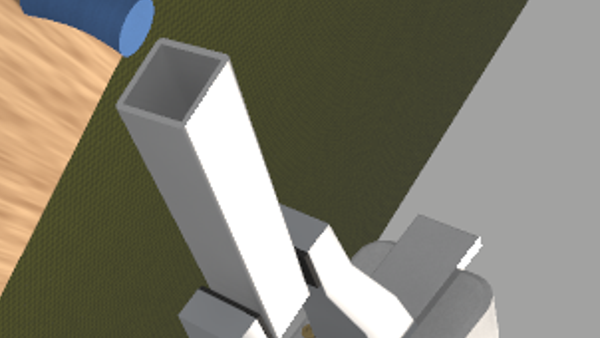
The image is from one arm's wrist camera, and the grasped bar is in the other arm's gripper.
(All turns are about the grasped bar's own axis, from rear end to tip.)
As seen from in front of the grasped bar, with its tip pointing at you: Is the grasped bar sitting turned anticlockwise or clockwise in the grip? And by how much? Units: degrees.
5° anticlockwise
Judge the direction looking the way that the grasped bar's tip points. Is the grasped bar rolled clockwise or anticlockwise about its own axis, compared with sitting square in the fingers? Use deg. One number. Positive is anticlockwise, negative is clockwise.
-5
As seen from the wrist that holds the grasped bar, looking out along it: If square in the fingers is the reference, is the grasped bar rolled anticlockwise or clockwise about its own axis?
Clockwise
